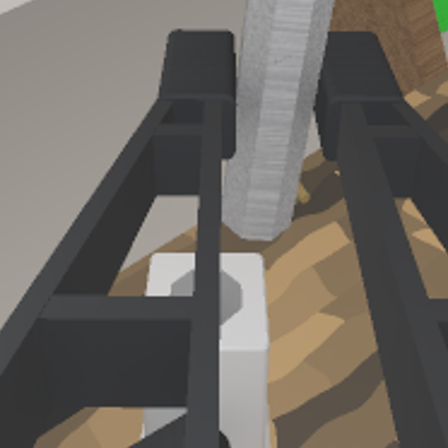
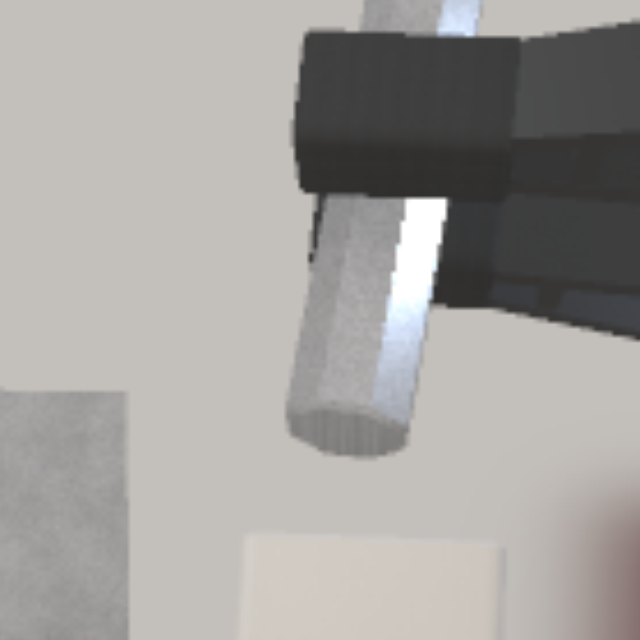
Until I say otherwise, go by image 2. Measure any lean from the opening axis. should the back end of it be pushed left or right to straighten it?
left
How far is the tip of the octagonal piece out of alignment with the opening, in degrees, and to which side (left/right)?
6 degrees, left
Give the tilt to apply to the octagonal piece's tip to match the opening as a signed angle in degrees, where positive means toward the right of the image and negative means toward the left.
+6°
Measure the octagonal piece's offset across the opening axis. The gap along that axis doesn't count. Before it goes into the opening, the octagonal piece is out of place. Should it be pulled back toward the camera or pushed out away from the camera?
Pulled back
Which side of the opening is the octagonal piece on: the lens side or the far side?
the far side
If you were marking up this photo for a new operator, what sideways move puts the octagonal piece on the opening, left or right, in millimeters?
Right, 3.3 mm
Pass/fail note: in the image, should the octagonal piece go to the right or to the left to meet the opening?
To the right
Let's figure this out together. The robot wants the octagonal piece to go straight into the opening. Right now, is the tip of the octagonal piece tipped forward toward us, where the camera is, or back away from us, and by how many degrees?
Forward toward us, 4 degrees.
